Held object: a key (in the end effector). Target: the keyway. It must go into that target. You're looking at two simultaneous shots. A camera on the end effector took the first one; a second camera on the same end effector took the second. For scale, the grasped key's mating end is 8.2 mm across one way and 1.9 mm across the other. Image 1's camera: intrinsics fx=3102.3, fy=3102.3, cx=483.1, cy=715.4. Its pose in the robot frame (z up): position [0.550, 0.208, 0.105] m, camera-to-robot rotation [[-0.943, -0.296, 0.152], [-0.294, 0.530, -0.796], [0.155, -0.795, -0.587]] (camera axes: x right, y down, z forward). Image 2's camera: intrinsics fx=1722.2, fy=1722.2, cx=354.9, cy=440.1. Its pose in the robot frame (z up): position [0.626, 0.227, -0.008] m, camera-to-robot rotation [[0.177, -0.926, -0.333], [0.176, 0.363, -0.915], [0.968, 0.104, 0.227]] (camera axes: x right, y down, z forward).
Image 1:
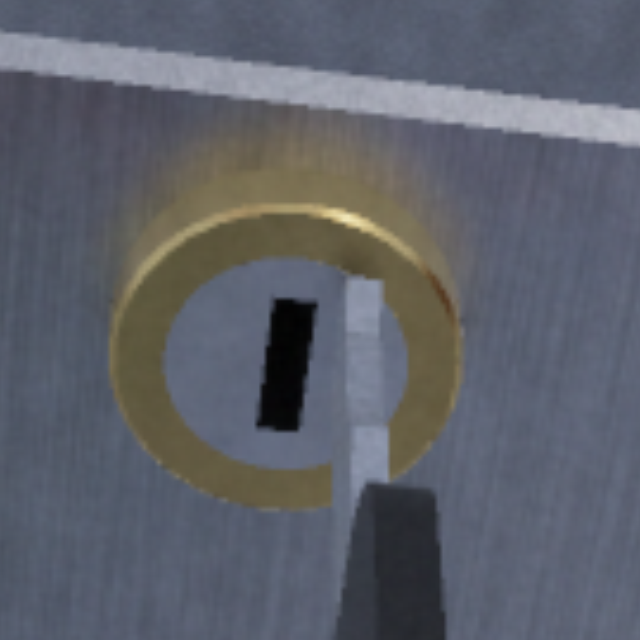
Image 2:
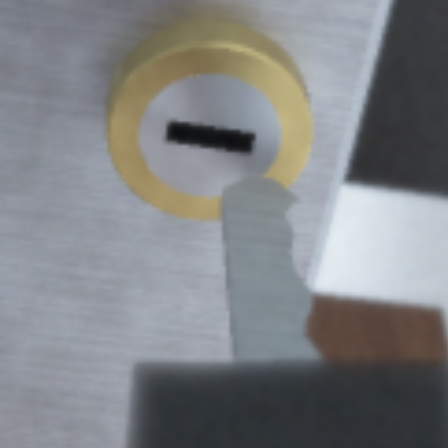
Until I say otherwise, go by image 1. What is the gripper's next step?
Shift the key 4.0 mm to the left and 5.1 mm further from the camera. Then push it straight in.
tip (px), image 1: [355, 307]
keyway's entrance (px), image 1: [286, 365]
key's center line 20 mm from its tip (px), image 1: [362, 499]
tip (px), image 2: [260, 184]
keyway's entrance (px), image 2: [210, 137]
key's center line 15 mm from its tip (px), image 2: [270, 272]
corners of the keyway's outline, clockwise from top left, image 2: [168, 119], [256, 132], [251, 154], [164, 141]
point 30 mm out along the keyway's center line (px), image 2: [224, 320]
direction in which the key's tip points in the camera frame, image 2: [-0.10, -0.66, 0.74]
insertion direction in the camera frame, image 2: [-0.10, -0.66, 0.74]
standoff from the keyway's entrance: 2.2 mm
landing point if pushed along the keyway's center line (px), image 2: [258, 172]
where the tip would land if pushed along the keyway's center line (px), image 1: [355, 288]
